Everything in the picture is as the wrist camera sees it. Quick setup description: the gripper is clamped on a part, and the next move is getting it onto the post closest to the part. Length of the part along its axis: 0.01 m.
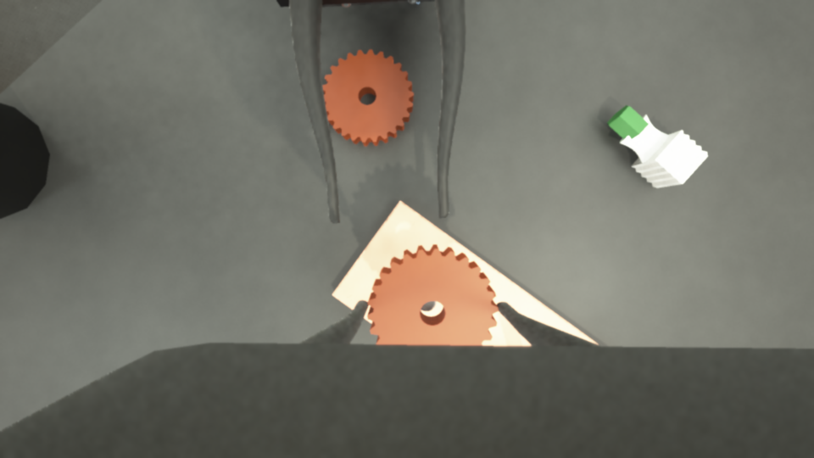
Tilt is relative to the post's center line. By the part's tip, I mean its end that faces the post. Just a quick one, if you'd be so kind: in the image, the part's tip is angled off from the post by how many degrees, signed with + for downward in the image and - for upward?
-8°

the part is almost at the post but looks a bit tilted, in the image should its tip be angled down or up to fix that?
its tip should be angled down.

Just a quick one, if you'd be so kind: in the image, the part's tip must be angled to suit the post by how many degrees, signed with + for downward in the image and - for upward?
+8°

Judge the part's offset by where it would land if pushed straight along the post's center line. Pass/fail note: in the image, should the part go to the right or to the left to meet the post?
To the left
